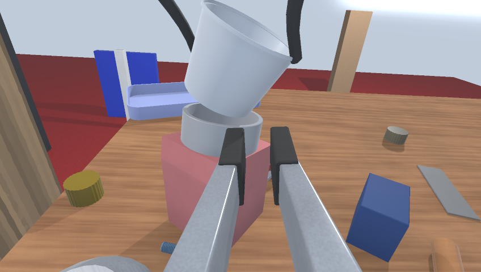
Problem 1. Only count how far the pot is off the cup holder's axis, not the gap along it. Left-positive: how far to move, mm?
-5.2 mm
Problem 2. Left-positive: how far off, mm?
5.2 mm
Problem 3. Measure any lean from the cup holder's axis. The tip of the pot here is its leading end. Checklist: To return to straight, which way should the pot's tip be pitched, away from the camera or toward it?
The tip should be pitched 15° toward the camera.
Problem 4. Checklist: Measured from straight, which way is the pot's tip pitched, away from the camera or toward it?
The tip is pitched 15° away from the camera.
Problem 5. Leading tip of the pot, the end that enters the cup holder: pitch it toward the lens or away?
Toward the lens
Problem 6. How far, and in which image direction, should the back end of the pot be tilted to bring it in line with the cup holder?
18° to the left
